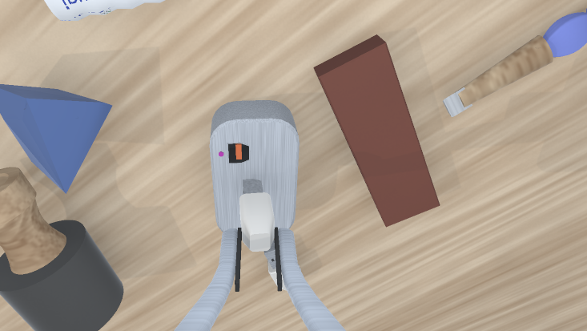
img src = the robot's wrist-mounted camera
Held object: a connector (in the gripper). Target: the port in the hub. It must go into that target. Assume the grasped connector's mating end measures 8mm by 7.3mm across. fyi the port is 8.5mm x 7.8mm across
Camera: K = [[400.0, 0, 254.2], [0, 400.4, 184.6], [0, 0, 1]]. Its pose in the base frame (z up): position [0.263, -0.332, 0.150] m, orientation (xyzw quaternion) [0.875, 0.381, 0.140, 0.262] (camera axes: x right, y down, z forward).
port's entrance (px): x=238, y=153
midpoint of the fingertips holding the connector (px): x=257, y=231
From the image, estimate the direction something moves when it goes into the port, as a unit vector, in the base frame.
[0.00, 0.00, -1.00]
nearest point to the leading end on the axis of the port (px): x=238, y=156
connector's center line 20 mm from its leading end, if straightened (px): x=254, y=218
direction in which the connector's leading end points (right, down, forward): [-0.09, -0.61, 0.78]
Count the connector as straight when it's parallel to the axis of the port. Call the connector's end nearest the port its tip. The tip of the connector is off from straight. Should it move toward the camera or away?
away
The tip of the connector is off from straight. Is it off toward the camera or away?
toward
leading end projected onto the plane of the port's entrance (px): x=251, y=183
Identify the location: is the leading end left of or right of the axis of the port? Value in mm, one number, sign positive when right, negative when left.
4.5
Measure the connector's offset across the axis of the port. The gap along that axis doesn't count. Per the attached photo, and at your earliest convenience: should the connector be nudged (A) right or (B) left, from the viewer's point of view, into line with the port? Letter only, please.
B
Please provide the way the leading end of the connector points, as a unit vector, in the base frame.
[-0.08, 0.00, -1.00]
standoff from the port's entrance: 2.1 mm
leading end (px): x=252, y=186
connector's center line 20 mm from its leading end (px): x=257, y=221
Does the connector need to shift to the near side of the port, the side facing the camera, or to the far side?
near
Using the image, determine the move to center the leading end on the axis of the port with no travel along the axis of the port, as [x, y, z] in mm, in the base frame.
[-13.7, 5.8, 0.0]
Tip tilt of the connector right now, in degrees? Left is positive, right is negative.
+2.7°
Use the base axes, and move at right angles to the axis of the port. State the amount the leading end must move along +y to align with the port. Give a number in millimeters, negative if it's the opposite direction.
5.8
